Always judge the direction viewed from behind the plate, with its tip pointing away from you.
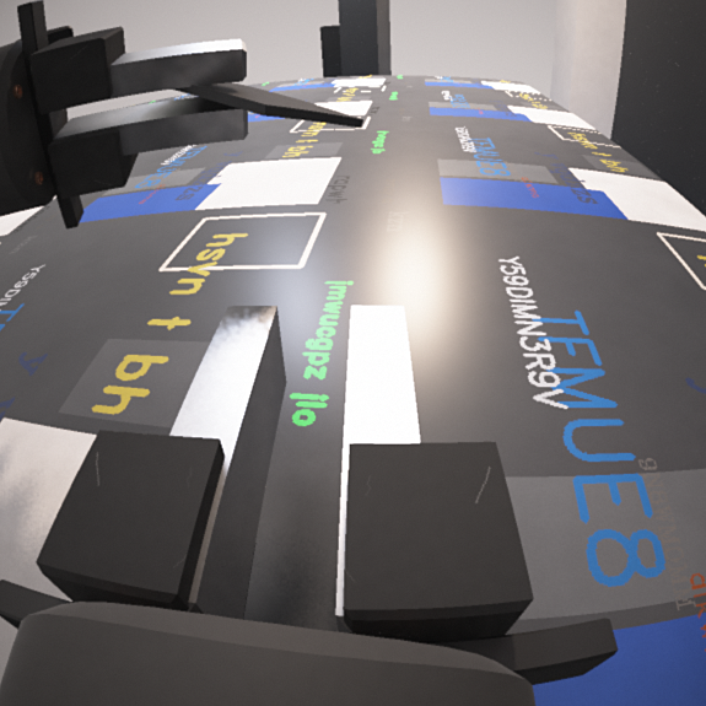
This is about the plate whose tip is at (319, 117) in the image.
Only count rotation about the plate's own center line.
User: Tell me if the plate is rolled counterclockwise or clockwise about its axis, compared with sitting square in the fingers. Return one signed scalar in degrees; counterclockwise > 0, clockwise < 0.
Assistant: 17.7

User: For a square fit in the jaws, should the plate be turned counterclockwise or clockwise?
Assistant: clockwise
